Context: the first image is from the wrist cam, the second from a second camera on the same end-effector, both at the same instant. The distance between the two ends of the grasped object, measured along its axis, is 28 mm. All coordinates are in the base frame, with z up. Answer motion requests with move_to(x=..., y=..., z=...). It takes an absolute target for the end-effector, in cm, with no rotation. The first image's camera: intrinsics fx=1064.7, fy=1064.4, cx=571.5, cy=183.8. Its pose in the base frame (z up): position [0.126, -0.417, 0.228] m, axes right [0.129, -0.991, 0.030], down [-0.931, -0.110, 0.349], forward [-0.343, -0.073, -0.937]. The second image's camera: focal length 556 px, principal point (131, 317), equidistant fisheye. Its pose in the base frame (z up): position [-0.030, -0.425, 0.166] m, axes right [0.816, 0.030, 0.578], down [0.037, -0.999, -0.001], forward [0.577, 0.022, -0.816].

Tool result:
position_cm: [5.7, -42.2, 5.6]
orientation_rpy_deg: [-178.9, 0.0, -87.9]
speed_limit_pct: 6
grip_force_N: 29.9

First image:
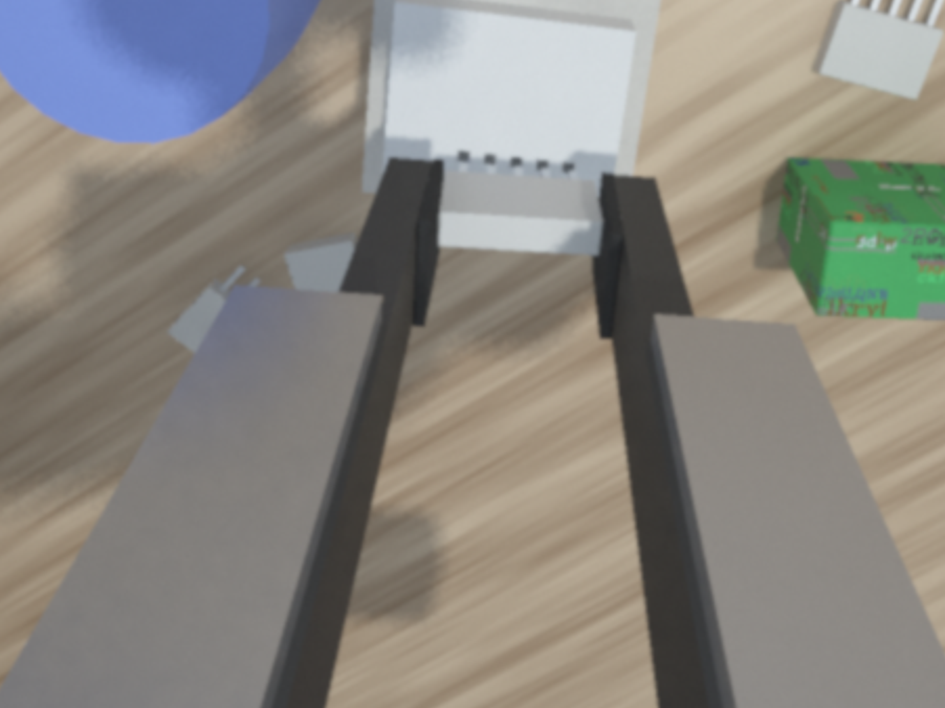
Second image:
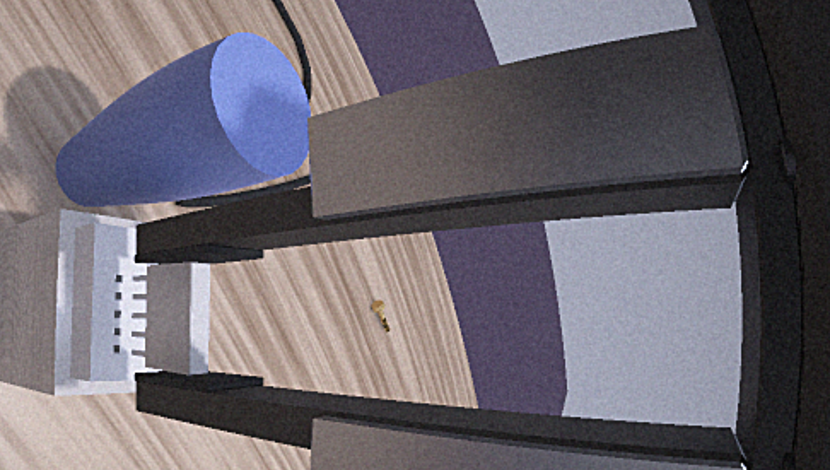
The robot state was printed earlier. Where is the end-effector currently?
[5.7, -42.2, 5.6]
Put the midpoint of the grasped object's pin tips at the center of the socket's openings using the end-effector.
move_to(x=5.6, y=-42.2, z=4.9)
